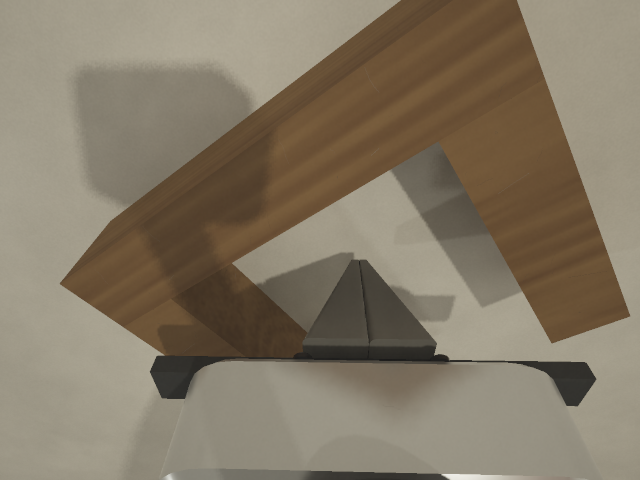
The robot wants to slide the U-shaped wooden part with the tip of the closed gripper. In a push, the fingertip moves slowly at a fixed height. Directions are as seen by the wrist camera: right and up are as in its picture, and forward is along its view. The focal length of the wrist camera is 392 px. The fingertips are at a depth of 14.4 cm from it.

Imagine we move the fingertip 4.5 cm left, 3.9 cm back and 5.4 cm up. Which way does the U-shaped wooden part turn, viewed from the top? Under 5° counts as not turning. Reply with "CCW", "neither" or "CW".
neither

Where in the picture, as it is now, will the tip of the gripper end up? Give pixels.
(204, 74)

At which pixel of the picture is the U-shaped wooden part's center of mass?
(324, 239)

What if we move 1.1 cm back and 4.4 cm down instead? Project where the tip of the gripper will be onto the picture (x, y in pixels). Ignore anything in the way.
(361, 398)

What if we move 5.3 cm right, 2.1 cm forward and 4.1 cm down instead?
(479, 360)
